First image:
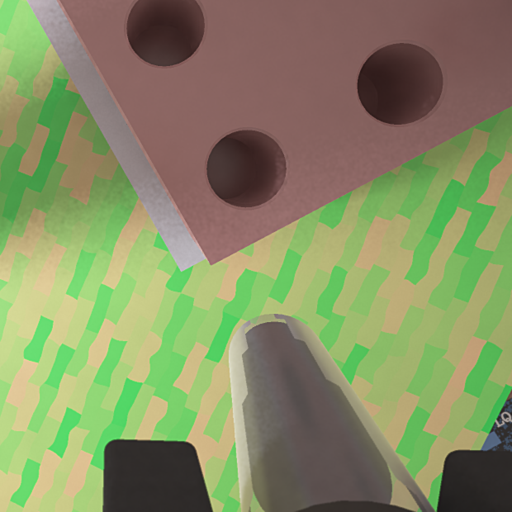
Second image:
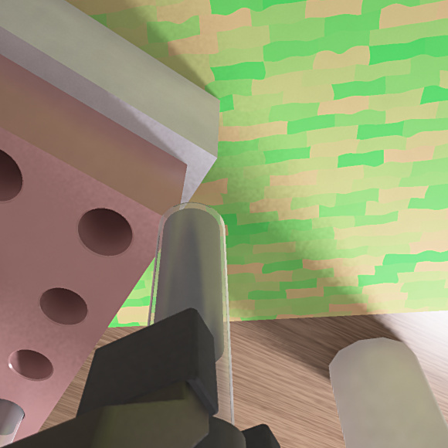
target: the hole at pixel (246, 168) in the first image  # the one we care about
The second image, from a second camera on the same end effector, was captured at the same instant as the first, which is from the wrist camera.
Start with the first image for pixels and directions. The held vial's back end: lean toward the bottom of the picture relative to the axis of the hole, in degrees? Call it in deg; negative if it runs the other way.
-2

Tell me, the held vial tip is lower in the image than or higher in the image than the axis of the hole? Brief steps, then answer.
Tip at (275, 357), hole at (246, 168)
Gap along the axis ≈ 28.8 mm
Pushed straight in, it lands at (247, 316)
Its miss has a component of 147.8 px toward the bottom of the picture
Scale that way ≈ 3.7 px/mm
Offset = 147.8 / 3.7 = 39.9 mm
Final answer: Lower

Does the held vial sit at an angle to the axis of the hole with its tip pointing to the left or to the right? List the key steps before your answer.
Tip at (275, 357)
30 mm back along its center line: (299, 425)
If it were straight, that would be at (328, 434)
The difference has a component of 28.5 px to the left
At about 6.85 px/mm, that's 28.5 / 6.85 = 4.2 mm
Its back end leans asin(4.2 / 30) = 8° that way, so its tip points to the right
Final answer: Right
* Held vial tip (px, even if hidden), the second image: (191, 227)
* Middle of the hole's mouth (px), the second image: (104, 233)
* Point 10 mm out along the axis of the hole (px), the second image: (98, 248)
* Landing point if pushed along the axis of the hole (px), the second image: (196, 185)
